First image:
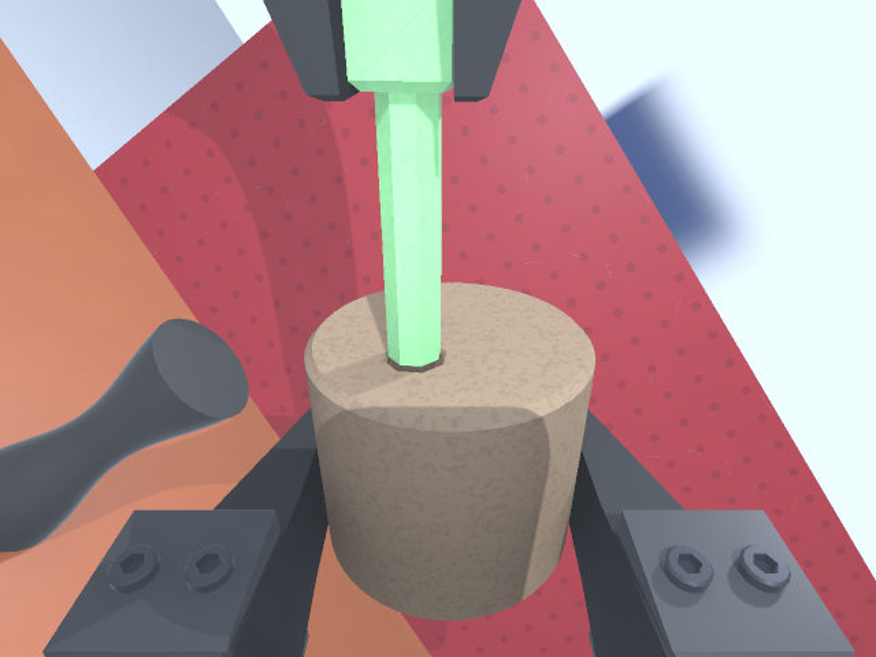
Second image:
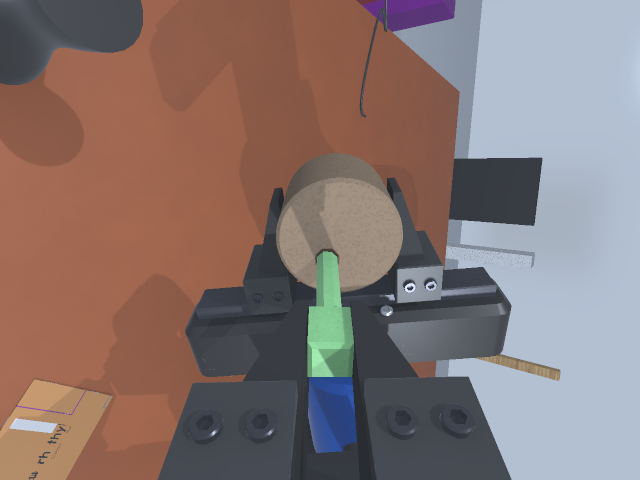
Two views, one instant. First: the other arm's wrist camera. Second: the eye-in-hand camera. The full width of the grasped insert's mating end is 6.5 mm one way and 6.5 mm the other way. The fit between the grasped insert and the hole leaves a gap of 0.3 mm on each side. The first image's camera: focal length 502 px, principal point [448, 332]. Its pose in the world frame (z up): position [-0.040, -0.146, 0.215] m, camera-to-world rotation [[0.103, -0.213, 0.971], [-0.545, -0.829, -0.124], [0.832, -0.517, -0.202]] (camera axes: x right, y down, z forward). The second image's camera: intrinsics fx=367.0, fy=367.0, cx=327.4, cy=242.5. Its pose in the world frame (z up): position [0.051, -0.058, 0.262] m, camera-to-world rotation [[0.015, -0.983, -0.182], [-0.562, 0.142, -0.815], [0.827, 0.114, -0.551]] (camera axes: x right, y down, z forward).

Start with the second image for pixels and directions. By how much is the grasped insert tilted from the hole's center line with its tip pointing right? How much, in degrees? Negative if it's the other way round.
0
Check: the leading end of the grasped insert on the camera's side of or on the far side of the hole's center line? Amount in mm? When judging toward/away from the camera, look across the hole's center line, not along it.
Far side, 0.1 mm
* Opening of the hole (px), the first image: [415, 355]
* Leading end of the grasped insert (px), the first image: [415, 355]
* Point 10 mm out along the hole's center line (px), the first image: [413, 285]
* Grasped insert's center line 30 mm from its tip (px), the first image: [408, 106]
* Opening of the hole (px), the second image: [327, 259]
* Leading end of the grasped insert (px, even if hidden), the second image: [327, 260]
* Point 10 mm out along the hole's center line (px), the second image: [327, 275]
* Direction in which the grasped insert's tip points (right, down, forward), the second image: [-0.02, -0.44, 0.90]
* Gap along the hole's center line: 0.2 mm
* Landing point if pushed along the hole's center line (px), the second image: [327, 259]
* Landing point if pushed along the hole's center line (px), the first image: [415, 356]
